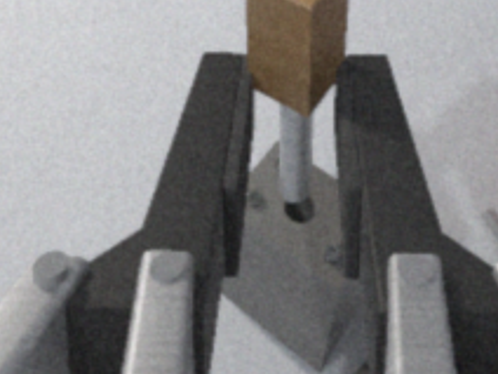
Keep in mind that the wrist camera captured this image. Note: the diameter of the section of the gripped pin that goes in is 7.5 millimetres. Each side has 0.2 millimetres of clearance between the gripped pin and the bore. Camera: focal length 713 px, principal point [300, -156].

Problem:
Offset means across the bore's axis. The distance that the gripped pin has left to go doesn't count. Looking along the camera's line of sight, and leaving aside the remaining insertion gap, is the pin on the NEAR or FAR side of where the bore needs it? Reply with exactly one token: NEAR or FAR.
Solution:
NEAR
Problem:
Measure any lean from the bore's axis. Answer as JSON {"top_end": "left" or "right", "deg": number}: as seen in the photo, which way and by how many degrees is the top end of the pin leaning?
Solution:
{"top_end": "left", "deg": 5}
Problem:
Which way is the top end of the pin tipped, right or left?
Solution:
It's tipped left.
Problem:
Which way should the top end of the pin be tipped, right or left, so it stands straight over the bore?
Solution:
It should be tipped right.
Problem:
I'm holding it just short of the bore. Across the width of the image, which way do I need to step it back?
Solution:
To the right.
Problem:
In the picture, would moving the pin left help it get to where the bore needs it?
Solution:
No
